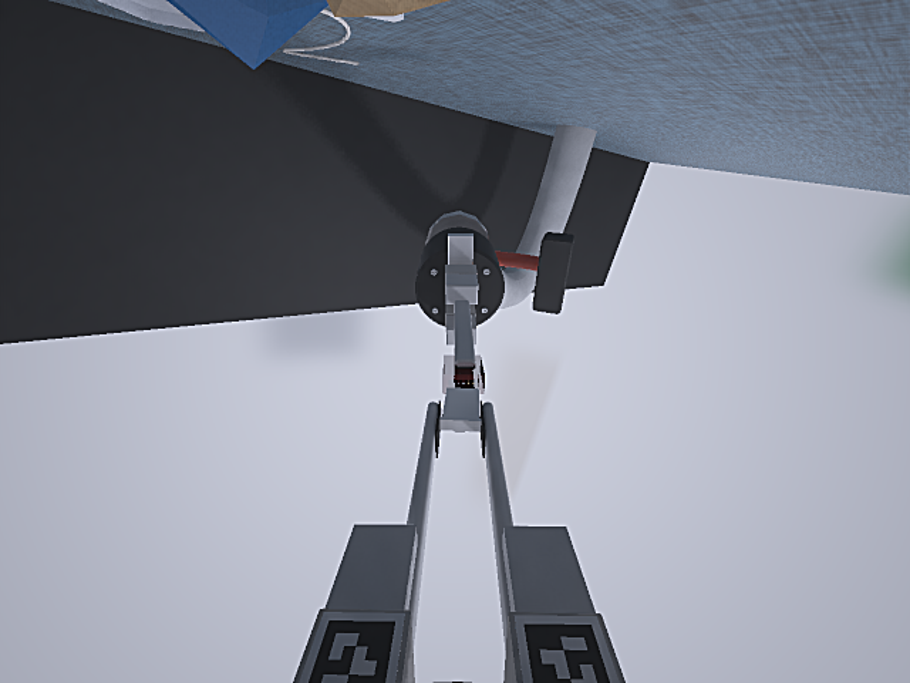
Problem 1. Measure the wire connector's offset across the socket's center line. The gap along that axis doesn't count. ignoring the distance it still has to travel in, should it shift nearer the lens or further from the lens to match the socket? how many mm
further from the lens, 3.1 mm
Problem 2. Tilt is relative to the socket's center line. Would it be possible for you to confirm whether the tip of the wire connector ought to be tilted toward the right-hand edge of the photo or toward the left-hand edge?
It ought to be tilted toward the left-hand edge.
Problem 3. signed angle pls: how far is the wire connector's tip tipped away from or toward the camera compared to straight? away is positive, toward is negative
-6°
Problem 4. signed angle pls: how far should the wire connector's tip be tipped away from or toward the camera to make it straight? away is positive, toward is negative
+6°
